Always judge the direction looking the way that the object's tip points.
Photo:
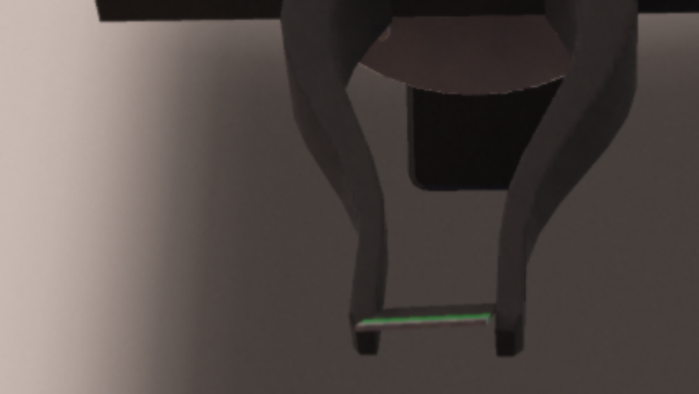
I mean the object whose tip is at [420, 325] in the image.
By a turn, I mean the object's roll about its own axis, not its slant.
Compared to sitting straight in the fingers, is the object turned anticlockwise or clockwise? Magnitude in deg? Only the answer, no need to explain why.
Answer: 3° clockwise

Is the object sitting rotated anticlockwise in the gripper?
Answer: No
